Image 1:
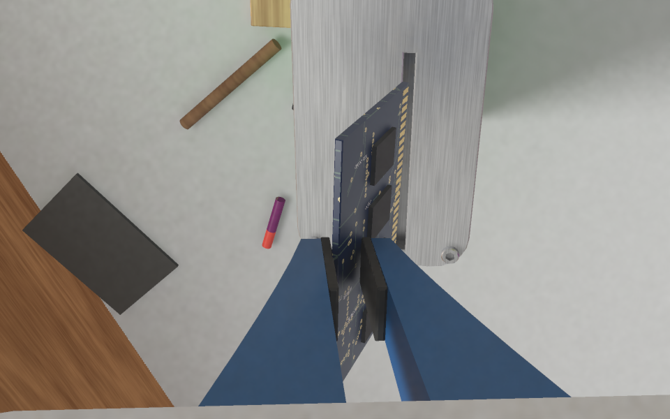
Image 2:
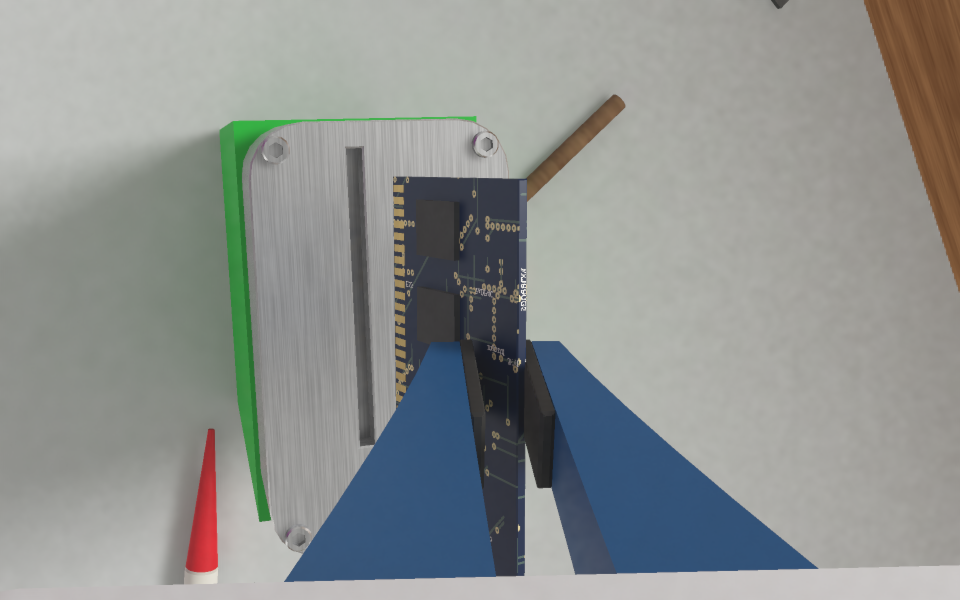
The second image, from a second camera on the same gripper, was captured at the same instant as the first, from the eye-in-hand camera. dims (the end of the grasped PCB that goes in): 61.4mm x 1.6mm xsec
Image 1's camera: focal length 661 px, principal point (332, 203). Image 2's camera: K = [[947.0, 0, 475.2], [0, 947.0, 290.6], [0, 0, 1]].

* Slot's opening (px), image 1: (404, 158)
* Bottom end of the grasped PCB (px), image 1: (396, 202)
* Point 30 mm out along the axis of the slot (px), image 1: (398, 204)
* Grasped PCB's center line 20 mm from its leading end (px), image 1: (366, 241)
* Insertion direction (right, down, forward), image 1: [0.15, -0.45, 0.88]
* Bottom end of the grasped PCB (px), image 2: (398, 354)
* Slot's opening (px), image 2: (361, 300)
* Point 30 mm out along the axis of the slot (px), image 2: (389, 326)
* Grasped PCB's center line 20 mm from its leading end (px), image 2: (458, 376)
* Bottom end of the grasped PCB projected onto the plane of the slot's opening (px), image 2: (362, 319)
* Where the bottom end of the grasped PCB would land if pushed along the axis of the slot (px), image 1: (404, 146)

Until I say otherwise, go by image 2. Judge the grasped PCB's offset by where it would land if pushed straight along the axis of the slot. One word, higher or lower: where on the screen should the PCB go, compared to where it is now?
higher

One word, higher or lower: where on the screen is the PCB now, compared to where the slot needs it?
lower

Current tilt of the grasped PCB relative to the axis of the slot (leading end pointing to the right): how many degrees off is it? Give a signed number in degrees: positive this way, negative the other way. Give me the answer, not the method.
-16

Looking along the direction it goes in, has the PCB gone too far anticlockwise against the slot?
No

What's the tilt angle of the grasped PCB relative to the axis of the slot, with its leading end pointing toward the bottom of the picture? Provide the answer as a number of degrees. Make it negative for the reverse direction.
1

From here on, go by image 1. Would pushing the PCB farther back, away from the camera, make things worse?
No
